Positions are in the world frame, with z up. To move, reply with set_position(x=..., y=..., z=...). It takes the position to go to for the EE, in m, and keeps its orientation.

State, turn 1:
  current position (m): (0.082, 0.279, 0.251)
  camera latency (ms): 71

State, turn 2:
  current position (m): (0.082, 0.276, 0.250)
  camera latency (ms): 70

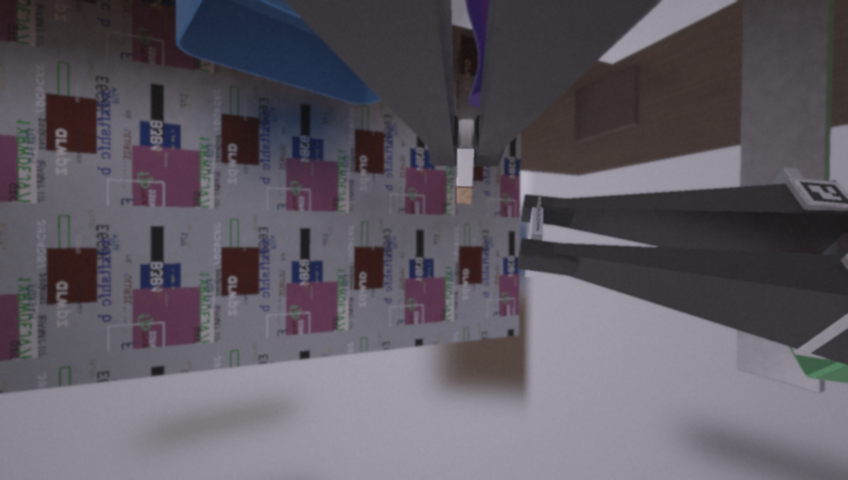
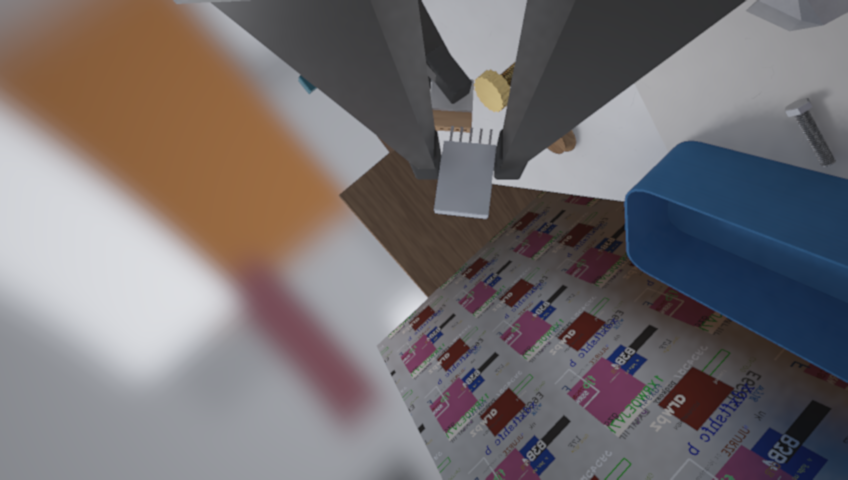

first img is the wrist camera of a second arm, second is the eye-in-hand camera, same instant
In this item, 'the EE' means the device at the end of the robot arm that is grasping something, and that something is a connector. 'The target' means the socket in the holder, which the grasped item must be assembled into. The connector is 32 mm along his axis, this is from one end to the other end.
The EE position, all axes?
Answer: (0.082, 0.276, 0.250)

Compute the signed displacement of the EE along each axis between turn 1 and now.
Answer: (0.000, -0.003, -0.001)
